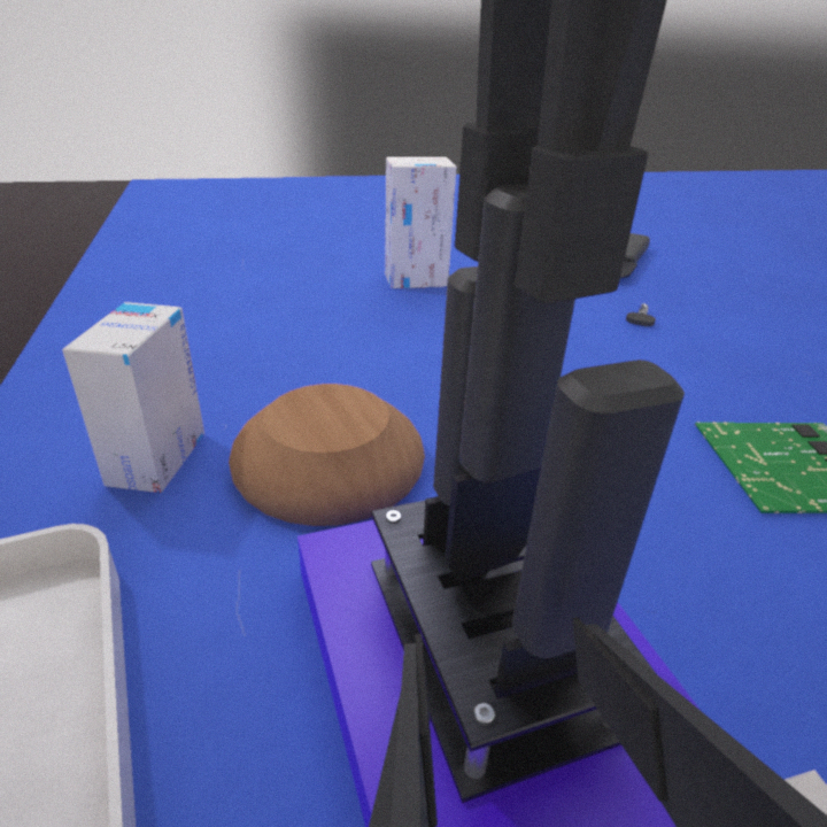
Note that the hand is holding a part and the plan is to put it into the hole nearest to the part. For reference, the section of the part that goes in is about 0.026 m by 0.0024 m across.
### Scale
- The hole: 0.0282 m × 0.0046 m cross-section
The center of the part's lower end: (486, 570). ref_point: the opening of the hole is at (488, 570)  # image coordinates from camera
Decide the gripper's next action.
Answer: Turn the part 7° clockwise, as seen from its back end. Then guide it straight in.
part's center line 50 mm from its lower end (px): (507, 420)
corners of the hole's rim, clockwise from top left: (438, 576), (530, 553), (537, 565), (444, 588)
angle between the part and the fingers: 0°
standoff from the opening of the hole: 0.2 mm
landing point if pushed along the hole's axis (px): (486, 571)
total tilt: 0°
